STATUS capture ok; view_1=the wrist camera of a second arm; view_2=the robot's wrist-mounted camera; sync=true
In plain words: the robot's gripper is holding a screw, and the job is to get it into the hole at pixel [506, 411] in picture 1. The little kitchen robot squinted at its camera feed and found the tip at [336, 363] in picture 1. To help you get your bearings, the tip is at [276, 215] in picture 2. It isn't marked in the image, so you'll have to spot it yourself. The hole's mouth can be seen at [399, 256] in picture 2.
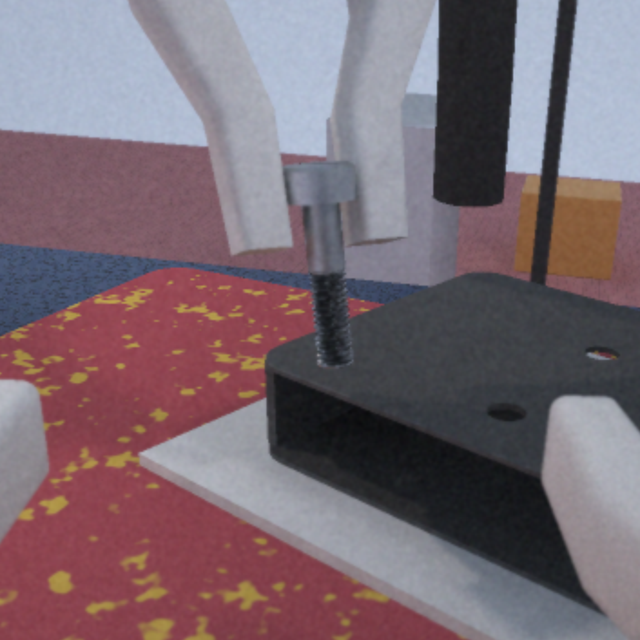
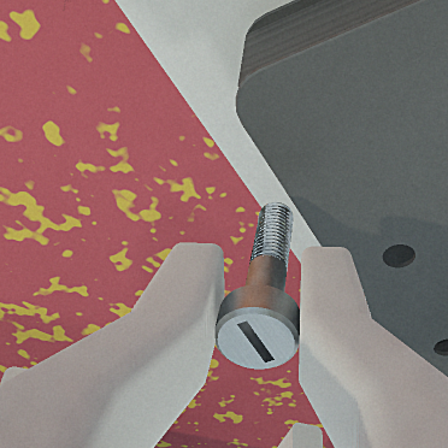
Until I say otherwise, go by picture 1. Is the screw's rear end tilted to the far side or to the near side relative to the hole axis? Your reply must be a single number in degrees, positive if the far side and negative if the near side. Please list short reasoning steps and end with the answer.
Tip at [336, 363]
30 mm back along its center line: [322, 222]
If it were straight, that would be at [335, 225]
The difference has a component of 4.9 px to the far side
At about 1.42 px/mm, that's 4.9 / 1.42 = 3.5 mm
Its rear end leans asin(3.5 / 30) = 7° that way, so its tip points to the near side
Answer: 7

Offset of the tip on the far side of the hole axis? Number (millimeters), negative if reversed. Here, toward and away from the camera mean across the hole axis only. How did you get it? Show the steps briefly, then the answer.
Picture 1: tip at [336, 363], hole at [506, 411]
Picture 2: tip at [276, 215], hole at [399, 256]
Let g be the gap along the axis, d the offset away from picture 1's camera, and s the offset to the right in picture 1
s ≈ -37.0 mm
In picture 1 it looks 6.9 mm out along the axis: 0.9 g + 0.44 d + 0.05 s = 6.9
In picture 2 it looks -12.7 mm out along the axis: 0.71 g - 0.55 d + 0.44 s = -12.7
Solving: g = 7.9 mm, d = 3.7 mm
Answer: 3.7

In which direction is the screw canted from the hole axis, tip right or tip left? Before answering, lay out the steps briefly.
Tip at [336, 363]
30 mm back along its center line: [322, 222]
If it were straight, that would be at [335, 225]
The difference has a component of 15.7 px left
At about 4.99 px/mm, that's 15.7 / 4.99 = 3.1 mm
Its rear end leans asin(3.1 / 30) = 6° that way, so its tip points right
Answer: right

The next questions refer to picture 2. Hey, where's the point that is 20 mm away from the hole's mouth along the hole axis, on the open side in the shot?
[406, 315]

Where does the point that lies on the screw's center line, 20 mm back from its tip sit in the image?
[268, 269]

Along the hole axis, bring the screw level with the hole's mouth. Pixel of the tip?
[277, 194]

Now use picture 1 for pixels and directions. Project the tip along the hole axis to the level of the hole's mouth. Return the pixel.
[336, 396]

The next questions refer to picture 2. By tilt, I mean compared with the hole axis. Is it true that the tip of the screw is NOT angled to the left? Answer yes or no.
yes
